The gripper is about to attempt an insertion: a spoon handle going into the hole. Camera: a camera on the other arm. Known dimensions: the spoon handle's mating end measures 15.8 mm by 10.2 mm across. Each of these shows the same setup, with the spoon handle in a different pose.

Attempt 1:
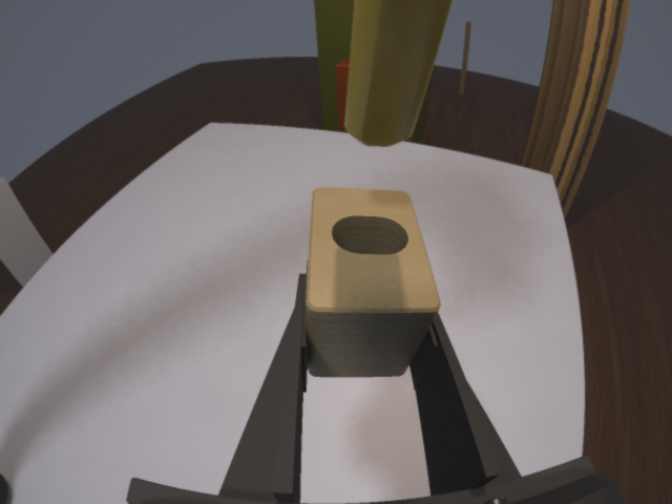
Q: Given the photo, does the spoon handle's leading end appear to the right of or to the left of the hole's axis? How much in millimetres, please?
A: 2.1 mm left
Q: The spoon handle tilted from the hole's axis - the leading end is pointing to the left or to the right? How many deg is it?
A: 3 deg left
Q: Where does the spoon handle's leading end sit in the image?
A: (377, 137)
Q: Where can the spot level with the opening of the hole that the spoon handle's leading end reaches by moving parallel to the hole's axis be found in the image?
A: (365, 220)

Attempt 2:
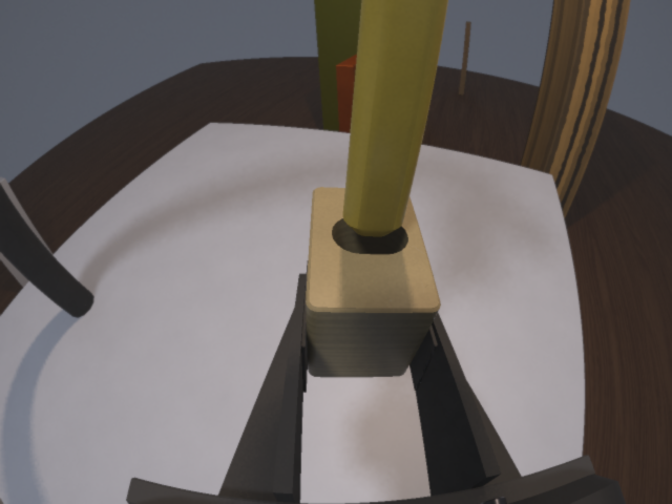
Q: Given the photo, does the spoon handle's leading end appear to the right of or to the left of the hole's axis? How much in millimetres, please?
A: 0.0 mm
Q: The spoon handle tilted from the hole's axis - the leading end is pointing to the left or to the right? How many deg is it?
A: 0 deg
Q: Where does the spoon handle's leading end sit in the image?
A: (371, 228)
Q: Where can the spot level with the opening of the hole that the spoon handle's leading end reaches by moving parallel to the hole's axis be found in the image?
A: (370, 234)

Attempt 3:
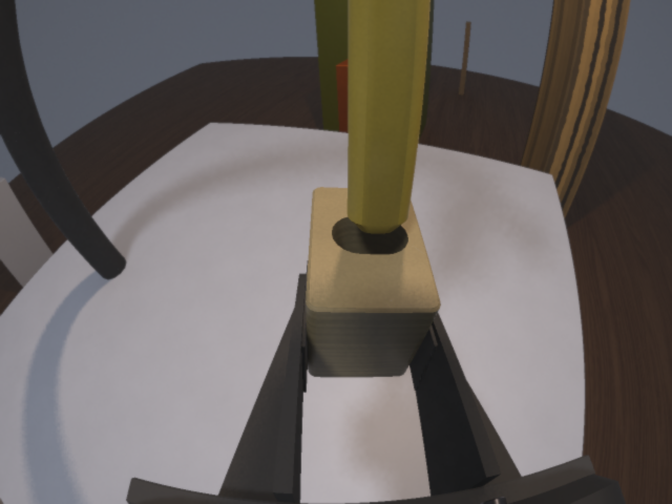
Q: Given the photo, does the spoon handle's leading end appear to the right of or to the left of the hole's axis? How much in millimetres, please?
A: 1.3 mm right
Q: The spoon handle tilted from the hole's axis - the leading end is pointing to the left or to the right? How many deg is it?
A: 5 deg right
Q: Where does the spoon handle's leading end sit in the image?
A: (376, 226)
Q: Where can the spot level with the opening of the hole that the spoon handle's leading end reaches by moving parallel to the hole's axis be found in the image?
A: (375, 234)

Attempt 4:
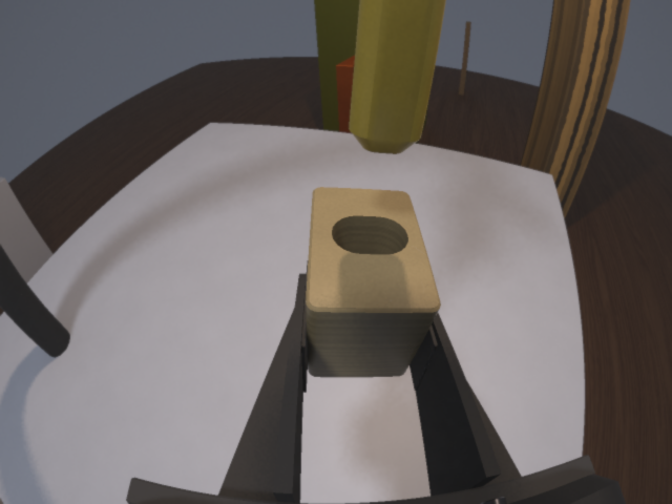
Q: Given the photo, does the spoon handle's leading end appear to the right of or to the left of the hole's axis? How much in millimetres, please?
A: 0.4 mm left
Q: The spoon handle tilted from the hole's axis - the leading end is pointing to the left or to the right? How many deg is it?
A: 0 deg
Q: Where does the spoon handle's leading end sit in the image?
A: (382, 147)
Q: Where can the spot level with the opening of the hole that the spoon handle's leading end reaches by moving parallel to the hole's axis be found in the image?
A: (369, 233)

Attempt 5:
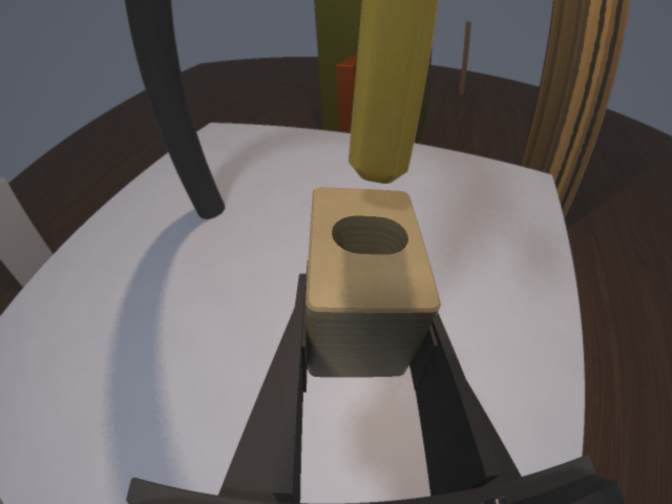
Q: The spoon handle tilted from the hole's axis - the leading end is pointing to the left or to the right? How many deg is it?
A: 0 deg
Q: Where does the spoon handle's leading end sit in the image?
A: (376, 176)
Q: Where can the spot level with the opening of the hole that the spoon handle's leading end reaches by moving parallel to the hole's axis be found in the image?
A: (370, 214)

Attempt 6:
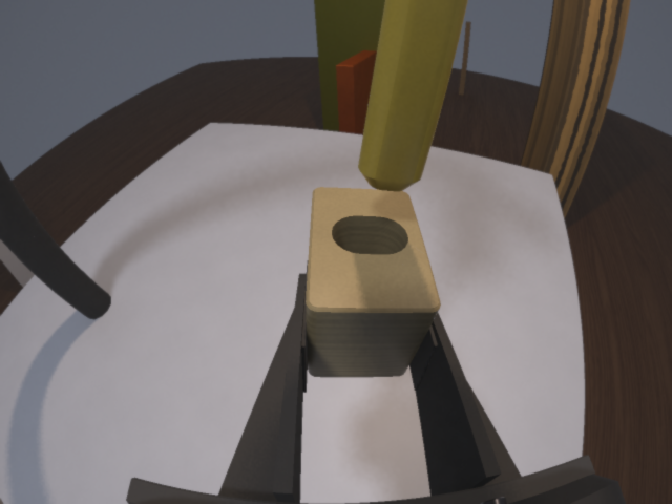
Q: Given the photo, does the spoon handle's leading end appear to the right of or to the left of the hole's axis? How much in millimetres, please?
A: 2.0 mm right
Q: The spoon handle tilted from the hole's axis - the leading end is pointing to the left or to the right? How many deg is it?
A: 3 deg left
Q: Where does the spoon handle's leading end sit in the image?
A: (387, 184)
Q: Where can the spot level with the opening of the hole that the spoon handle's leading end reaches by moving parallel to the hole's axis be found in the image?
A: (378, 228)

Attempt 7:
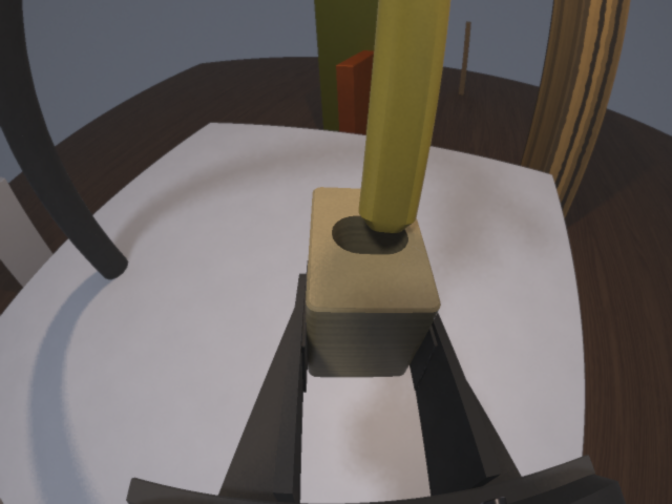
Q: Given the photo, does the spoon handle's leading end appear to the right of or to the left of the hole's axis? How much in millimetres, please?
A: 3.7 mm right
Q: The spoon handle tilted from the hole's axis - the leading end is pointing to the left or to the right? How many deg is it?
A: 2 deg right
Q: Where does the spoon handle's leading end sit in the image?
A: (385, 226)
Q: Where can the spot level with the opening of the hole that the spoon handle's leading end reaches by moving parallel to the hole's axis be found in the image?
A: (385, 228)

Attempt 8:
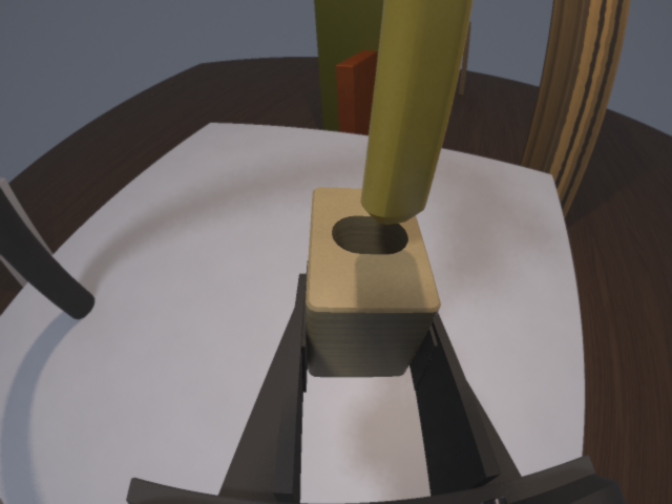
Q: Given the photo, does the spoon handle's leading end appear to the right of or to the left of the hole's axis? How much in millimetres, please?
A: 4.2 mm right
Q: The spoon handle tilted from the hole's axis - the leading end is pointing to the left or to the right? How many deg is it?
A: 0 deg
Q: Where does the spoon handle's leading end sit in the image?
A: (391, 215)
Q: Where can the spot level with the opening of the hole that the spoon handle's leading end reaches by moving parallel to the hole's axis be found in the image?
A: (384, 247)
